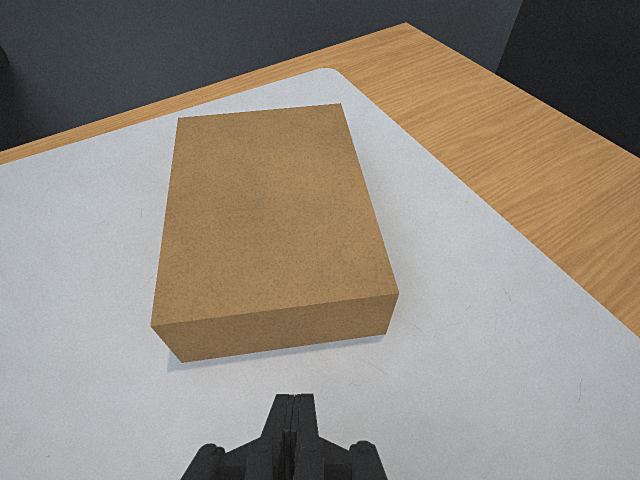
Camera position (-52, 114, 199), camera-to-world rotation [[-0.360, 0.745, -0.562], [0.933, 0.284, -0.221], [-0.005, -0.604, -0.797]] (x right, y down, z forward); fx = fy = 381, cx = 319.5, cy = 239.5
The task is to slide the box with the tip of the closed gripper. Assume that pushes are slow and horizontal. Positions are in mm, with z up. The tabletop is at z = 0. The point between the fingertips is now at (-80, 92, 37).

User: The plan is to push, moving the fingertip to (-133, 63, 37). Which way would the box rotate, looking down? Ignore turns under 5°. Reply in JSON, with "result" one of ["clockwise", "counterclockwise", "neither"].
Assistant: {"result": "neither"}

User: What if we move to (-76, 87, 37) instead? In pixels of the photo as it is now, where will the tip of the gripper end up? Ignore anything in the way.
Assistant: (278, 424)

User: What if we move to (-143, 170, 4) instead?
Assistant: (488, 368)
